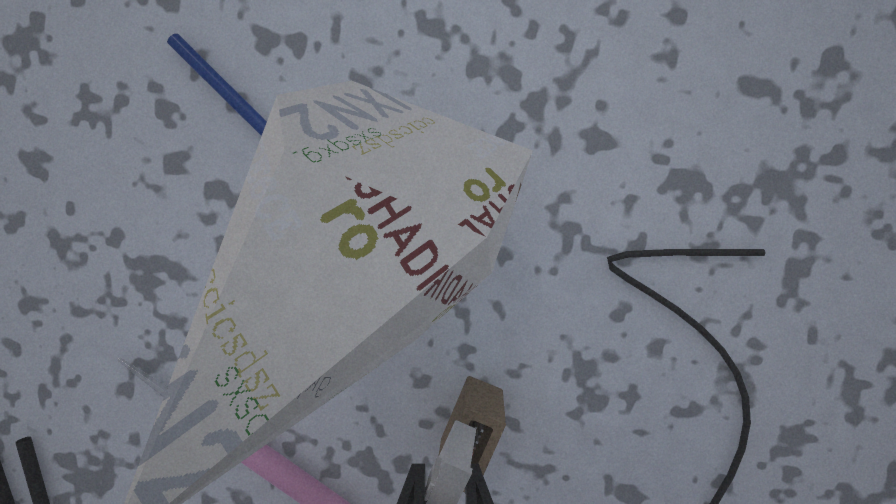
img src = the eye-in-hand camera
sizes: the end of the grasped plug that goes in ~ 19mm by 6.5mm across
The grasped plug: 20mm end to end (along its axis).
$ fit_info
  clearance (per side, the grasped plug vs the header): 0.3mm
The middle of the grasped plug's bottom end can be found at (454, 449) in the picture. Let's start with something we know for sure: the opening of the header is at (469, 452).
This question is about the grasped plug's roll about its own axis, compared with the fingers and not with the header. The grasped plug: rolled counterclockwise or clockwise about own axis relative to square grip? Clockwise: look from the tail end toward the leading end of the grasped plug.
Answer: Clockwise

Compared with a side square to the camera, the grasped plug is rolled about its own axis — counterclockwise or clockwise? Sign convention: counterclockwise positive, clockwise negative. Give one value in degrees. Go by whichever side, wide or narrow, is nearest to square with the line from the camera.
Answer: -11.0

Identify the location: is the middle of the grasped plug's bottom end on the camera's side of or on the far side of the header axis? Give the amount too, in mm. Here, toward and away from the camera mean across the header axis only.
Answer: 1.1 mm to the camera's side

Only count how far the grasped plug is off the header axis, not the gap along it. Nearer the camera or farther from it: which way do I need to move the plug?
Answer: Farther from it.

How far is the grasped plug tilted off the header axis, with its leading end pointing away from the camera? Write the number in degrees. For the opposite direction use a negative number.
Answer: -5.4

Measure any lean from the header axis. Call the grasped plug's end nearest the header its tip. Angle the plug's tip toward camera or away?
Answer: away

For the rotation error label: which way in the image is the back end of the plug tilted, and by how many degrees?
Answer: Left, 4.1°

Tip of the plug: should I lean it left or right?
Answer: Left.

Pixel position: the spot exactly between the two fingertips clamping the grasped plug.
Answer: (445, 470)

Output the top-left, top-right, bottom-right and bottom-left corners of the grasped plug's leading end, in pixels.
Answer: (455, 419), (476, 428), (452, 479), (432, 470)

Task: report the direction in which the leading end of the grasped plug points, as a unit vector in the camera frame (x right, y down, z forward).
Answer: [0.15, -0.24, 0.96]

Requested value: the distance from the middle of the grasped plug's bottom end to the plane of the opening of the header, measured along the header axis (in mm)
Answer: 1.2

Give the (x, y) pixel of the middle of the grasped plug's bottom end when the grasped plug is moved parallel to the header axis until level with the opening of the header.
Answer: (454, 447)

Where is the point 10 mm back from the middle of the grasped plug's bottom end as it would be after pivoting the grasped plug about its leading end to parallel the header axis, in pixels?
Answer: (451, 470)
